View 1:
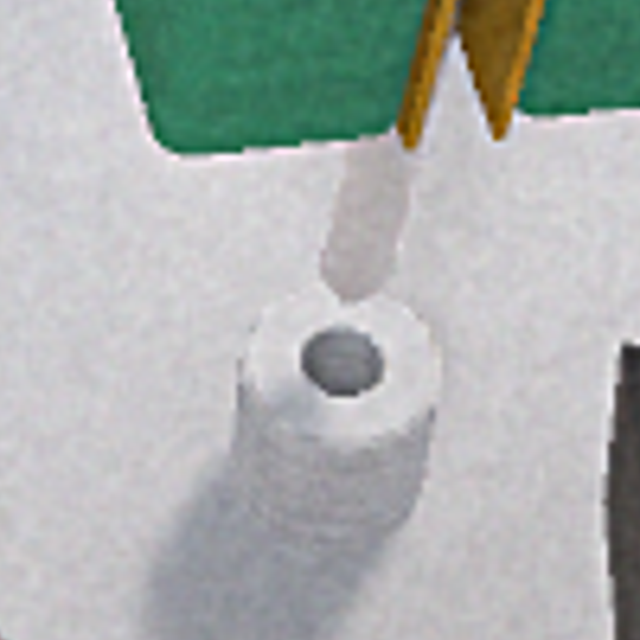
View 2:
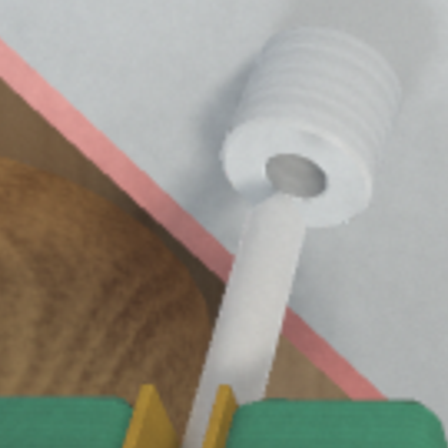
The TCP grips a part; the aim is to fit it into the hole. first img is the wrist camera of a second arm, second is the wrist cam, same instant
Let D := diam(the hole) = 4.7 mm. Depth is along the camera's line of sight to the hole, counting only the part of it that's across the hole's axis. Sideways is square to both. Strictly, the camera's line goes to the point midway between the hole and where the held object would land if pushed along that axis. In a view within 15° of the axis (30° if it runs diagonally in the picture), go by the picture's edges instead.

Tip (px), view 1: [348, 295]
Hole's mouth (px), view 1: [342, 361]
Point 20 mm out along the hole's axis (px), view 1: [375, 139]
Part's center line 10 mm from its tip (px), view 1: [376, 183]
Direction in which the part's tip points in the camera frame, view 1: [-0.16, 0.74, 0.65]
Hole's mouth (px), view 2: [295, 177]
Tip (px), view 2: [282, 199]
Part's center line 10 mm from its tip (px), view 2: [255, 301]
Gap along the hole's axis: 3.8 mm
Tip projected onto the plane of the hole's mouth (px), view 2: [296, 162]
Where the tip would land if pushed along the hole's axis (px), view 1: [342, 336]

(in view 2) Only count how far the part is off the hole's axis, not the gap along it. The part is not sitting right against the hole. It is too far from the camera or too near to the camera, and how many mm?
Too near to the camera, by 1.6 mm.

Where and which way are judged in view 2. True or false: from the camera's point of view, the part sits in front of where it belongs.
True

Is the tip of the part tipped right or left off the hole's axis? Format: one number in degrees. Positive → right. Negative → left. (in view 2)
-4

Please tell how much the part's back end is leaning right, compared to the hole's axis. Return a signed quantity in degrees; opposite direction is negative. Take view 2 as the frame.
4

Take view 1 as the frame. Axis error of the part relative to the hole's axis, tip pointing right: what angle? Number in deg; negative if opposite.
-4

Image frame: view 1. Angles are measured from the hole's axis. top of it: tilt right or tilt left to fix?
left
